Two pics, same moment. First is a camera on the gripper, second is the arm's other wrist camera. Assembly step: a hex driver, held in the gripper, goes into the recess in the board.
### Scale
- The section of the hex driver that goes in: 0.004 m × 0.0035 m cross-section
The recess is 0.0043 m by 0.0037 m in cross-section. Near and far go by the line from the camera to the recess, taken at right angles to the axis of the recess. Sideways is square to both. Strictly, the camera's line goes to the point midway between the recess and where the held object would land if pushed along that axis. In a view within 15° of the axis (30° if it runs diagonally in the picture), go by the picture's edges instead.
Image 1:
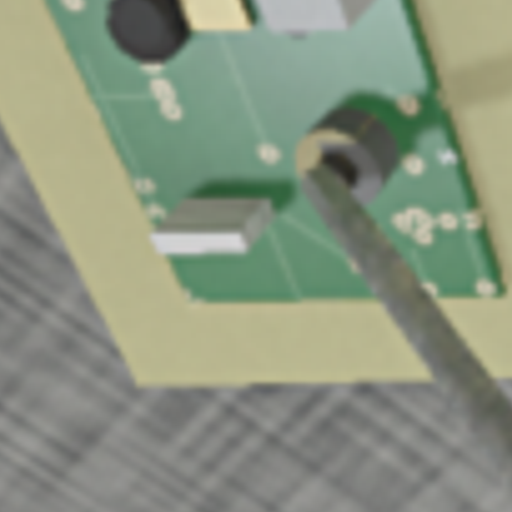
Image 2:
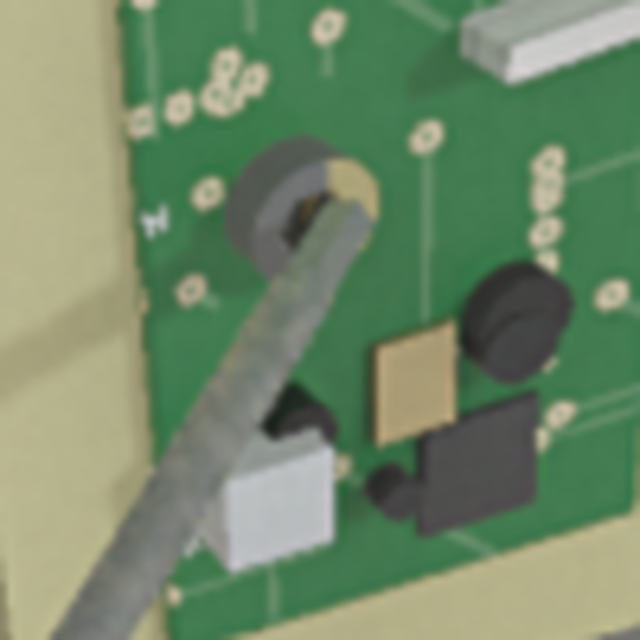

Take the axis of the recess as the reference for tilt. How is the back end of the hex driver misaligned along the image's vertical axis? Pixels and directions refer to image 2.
Tilted down

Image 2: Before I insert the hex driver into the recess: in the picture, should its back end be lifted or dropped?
Lifted

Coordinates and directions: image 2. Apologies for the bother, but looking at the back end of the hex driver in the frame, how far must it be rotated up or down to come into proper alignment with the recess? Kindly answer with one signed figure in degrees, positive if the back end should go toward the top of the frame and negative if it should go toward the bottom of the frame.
+11°

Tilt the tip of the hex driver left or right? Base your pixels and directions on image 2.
Left

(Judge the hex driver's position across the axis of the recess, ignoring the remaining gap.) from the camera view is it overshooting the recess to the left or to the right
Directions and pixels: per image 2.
to the right

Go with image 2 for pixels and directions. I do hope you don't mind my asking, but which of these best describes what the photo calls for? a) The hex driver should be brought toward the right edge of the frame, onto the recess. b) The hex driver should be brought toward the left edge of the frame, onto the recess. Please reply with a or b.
b
